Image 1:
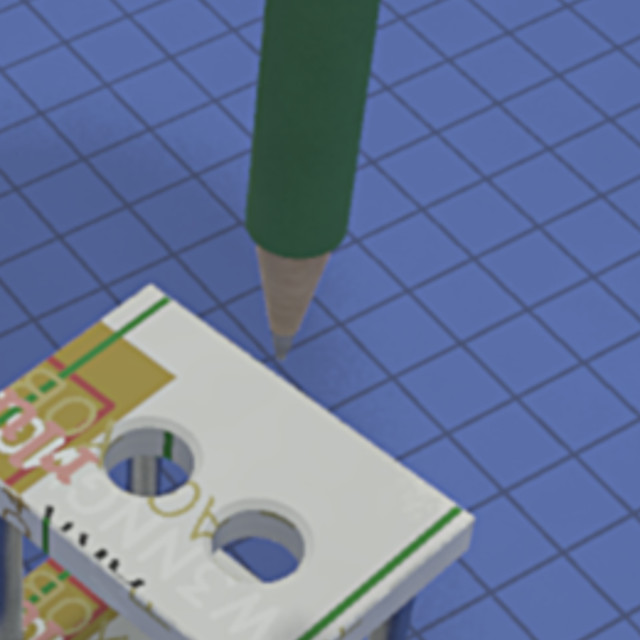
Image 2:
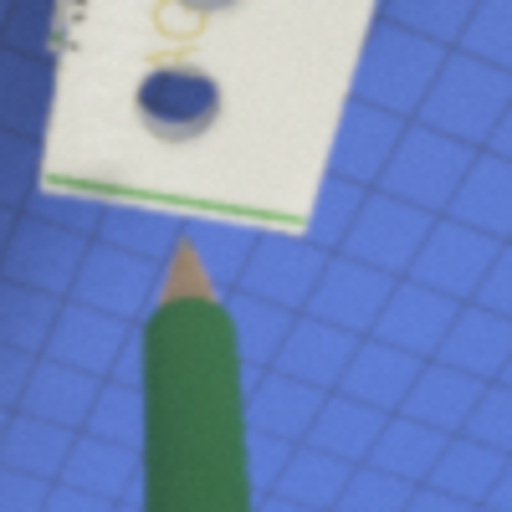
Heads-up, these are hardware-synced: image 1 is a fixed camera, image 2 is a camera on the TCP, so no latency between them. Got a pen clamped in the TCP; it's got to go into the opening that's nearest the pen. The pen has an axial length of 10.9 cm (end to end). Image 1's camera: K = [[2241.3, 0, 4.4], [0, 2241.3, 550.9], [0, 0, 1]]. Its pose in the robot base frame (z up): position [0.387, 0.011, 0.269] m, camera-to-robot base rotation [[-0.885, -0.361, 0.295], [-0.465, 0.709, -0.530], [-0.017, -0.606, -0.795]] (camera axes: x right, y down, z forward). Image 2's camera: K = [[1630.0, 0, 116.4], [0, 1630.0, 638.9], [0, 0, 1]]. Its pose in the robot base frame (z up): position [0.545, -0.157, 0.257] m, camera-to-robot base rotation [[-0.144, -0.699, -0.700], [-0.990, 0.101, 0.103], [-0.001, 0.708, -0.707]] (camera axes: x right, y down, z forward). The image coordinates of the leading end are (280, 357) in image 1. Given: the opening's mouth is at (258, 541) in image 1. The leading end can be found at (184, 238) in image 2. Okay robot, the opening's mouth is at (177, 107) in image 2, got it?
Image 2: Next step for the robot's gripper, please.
It's lined up and straight, so push it straight in.
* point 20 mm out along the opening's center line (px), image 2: (181, 182)
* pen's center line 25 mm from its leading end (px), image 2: (190, 360)
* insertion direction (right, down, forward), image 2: [0.00, -0.71, 0.71]
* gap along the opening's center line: 33.3 mm
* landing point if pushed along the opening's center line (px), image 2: (177, 107)
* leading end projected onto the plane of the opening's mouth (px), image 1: (258, 541)
